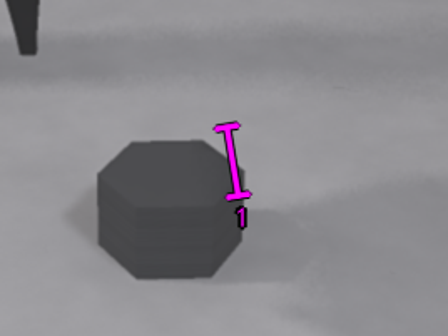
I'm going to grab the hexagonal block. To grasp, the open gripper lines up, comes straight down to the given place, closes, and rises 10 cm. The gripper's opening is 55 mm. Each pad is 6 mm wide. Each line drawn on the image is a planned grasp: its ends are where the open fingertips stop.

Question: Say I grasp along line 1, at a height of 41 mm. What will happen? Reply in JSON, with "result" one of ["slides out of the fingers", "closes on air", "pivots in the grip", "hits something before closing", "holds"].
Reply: {"result": "closes on air"}
